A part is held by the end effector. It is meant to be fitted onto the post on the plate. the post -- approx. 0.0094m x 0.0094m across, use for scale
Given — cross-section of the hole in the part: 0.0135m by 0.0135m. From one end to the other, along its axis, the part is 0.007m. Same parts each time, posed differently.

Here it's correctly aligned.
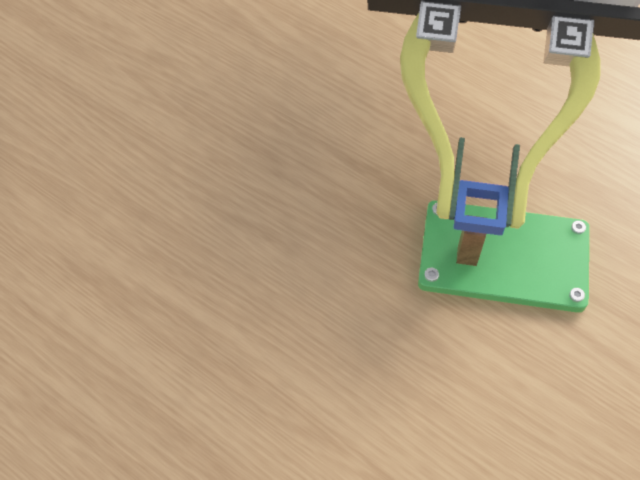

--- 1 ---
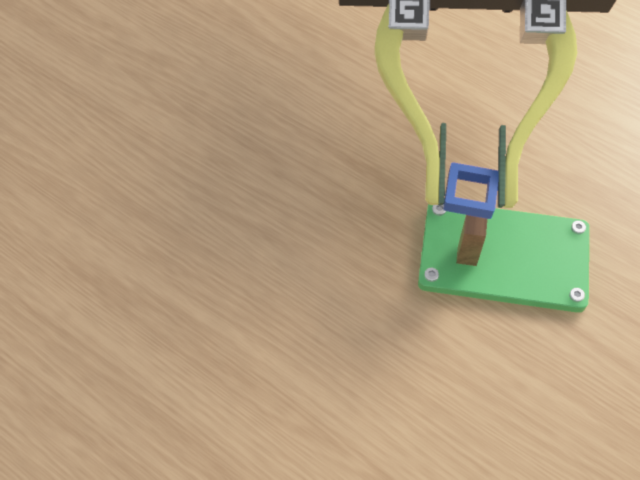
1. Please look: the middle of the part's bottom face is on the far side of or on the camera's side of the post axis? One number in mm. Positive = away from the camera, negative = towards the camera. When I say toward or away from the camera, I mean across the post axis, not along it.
6.3
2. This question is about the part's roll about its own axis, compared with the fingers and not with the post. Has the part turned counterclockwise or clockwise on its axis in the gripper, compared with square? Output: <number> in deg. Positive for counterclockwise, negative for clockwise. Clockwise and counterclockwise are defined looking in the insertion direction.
-7
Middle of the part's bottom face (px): [469, 195]

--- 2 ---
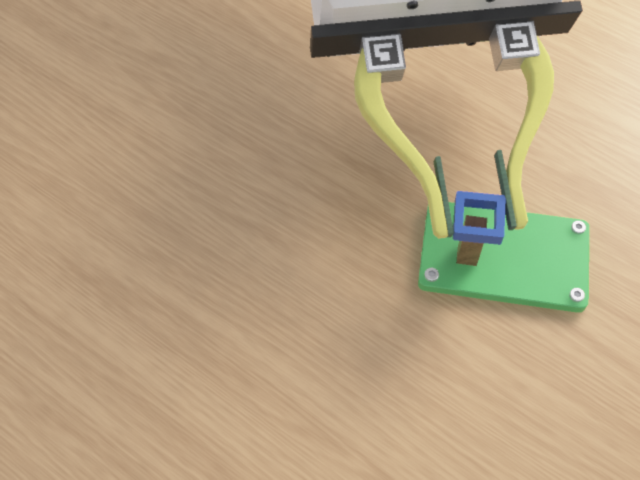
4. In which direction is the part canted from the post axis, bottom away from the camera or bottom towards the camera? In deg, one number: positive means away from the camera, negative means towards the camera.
0
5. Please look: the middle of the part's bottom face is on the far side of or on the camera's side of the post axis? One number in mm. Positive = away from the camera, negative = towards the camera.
-1.9
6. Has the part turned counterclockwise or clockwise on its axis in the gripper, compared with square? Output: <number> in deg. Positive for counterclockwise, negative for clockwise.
-15
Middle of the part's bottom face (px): [477, 221]

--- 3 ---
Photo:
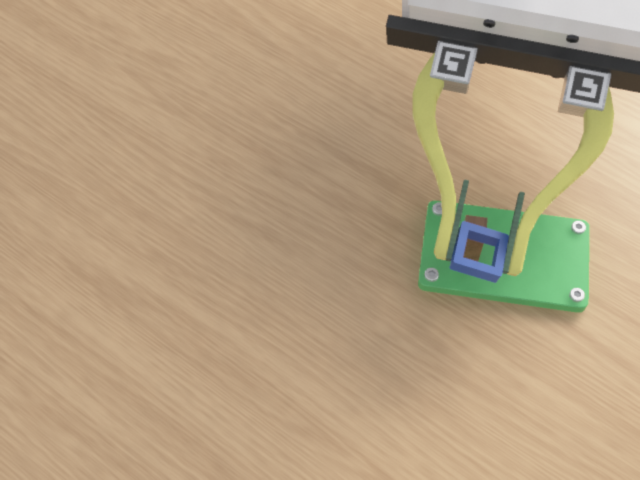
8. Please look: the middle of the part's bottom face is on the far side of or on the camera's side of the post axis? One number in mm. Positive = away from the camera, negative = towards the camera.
-15.2
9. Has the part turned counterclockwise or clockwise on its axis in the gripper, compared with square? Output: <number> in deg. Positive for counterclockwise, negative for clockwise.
0
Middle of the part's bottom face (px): [476, 255]

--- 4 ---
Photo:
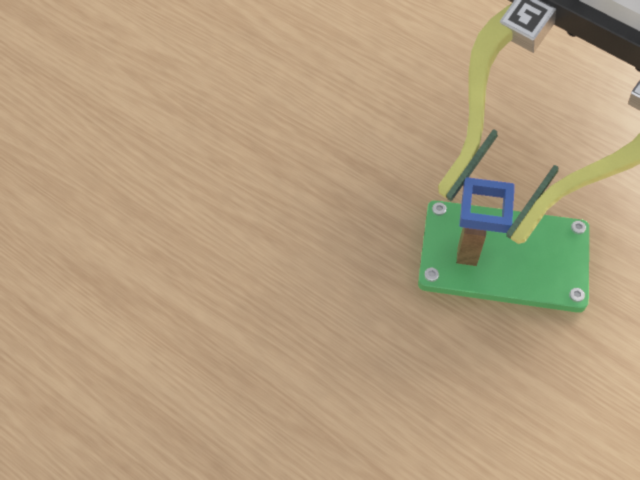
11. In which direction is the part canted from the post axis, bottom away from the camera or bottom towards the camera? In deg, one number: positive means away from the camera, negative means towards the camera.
0
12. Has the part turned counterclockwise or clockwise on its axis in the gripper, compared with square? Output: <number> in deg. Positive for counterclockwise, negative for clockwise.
29
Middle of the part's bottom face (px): [485, 209]

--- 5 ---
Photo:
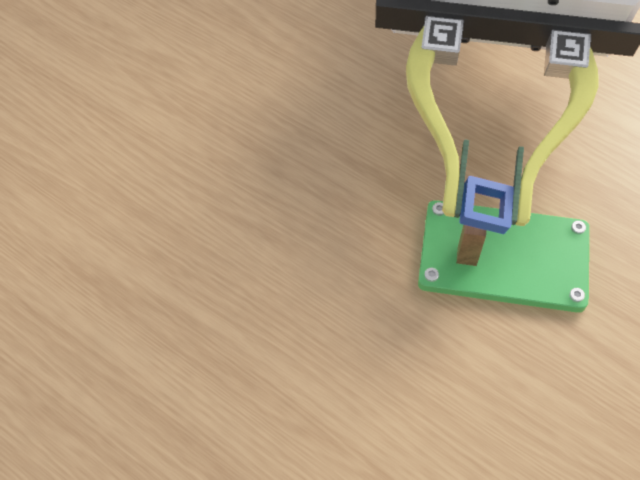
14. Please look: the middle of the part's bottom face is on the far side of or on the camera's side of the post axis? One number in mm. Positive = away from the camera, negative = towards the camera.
6.7
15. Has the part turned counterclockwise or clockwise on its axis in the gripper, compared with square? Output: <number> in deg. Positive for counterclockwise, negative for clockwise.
0
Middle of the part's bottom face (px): [483, 208]
